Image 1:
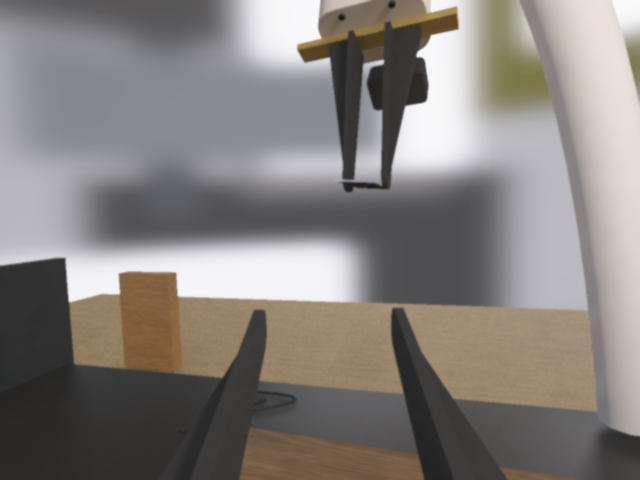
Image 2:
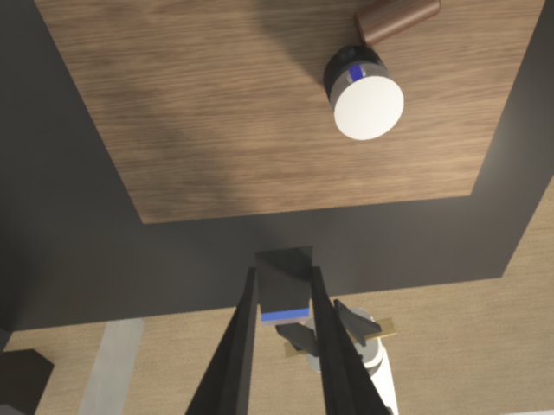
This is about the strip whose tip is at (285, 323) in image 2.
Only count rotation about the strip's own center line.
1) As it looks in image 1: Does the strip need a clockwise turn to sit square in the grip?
no
